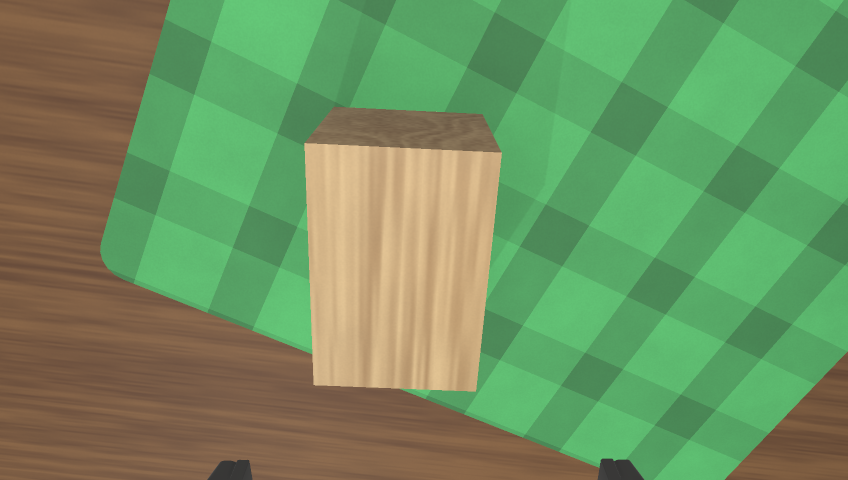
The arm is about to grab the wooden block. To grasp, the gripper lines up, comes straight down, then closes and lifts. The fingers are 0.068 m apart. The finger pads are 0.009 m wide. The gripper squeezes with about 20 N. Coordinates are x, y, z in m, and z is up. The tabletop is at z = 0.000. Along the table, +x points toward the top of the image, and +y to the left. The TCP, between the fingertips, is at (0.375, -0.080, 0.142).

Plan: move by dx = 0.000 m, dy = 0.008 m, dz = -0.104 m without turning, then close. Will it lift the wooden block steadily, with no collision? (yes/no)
yes

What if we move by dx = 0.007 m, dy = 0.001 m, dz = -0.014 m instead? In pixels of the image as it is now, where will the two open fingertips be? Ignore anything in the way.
(264, 401) and (580, 400)

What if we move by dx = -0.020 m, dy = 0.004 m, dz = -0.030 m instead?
(277, 441) and (538, 440)

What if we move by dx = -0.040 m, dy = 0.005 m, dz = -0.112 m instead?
(328, 333) and (494, 332)
